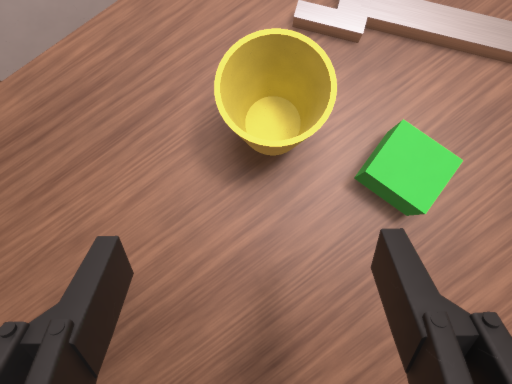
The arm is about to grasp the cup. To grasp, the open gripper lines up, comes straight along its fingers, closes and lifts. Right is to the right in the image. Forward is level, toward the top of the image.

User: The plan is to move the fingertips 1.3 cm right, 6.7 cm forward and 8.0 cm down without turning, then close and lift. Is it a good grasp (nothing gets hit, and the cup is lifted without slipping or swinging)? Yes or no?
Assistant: No
